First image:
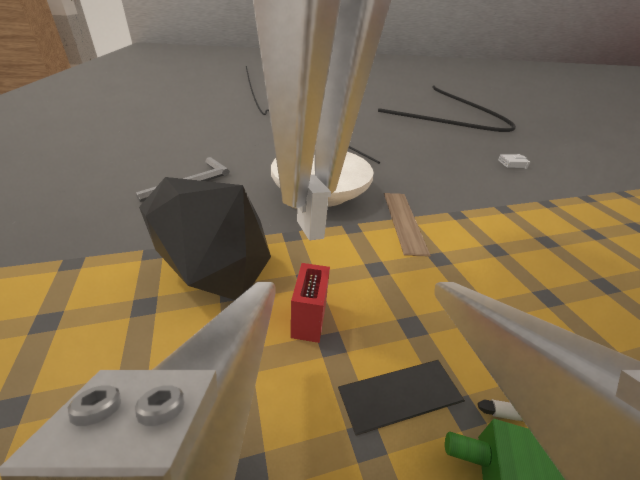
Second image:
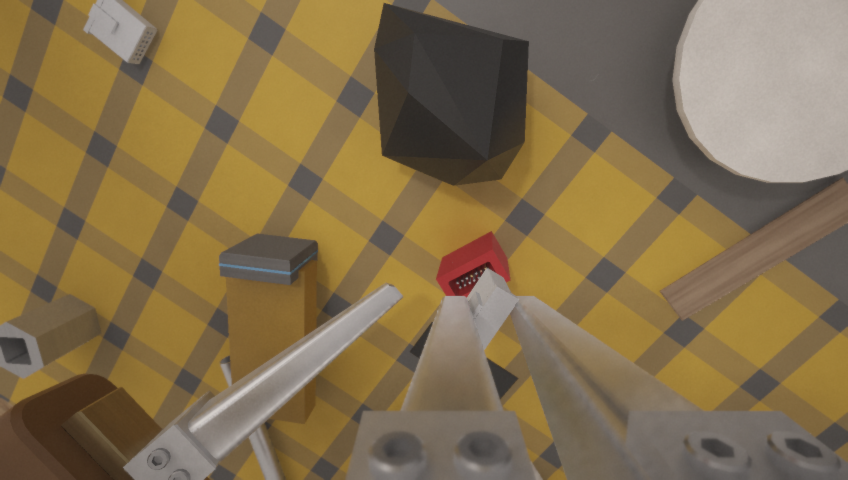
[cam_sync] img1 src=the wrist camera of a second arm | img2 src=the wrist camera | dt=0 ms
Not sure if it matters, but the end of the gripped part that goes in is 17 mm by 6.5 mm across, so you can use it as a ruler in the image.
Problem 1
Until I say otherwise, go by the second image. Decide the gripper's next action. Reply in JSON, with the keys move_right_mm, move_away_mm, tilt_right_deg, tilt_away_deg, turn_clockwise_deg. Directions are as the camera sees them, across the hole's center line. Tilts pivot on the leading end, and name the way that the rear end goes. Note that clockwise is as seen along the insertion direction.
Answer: {"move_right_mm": -2.8, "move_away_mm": 5.0, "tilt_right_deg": -7, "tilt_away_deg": 4, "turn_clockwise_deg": 27}
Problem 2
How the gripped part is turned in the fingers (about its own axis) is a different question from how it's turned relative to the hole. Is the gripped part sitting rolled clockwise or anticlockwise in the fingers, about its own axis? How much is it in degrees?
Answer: Clockwise, 32°
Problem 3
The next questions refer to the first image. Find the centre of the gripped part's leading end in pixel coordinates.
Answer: (309, 229)
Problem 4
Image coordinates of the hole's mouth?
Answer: (311, 282)
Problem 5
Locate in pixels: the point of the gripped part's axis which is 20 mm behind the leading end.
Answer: (313, 183)
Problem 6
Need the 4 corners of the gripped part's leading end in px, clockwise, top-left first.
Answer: (296, 220), (310, 219), (324, 239), (308, 240)
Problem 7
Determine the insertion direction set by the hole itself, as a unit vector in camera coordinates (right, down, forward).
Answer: [-0.05, 0.79, 0.61]
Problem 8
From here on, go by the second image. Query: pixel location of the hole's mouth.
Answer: (472, 279)
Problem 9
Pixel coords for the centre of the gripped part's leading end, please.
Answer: (480, 295)
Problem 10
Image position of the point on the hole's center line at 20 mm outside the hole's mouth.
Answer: (471, 302)
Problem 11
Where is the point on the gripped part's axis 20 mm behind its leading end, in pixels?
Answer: (488, 321)
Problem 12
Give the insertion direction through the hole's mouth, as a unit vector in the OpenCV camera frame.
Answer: [0.11, -0.27, 0.96]
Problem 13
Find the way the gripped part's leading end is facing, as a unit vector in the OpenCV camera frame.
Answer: [0.00, -0.21, 0.98]
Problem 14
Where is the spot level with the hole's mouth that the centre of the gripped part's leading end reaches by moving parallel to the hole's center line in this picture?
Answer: (481, 267)
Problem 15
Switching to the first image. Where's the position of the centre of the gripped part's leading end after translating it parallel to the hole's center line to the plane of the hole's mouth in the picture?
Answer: (307, 273)
